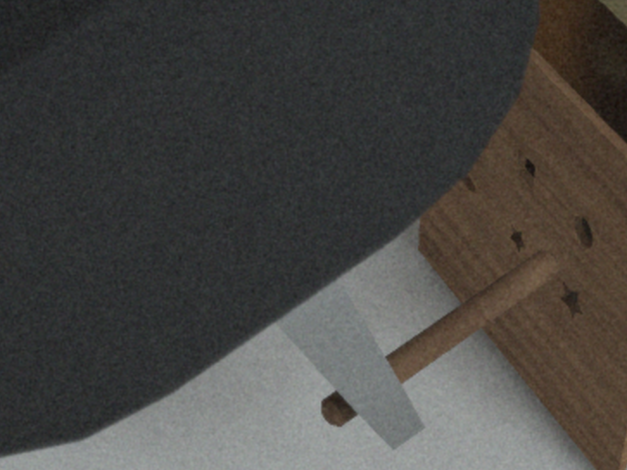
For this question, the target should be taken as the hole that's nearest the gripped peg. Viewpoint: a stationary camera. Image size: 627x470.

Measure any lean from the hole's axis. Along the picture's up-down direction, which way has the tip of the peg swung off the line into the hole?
Upward
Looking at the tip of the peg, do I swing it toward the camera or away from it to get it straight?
Toward
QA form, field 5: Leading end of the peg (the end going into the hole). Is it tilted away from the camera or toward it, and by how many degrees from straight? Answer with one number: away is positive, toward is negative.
9°
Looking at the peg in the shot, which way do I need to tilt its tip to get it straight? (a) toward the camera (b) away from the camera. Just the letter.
a
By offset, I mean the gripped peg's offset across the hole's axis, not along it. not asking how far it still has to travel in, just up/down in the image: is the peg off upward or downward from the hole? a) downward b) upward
a
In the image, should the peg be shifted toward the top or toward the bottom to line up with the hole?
Toward the top
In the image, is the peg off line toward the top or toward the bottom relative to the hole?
Toward the bottom
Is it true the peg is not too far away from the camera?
No
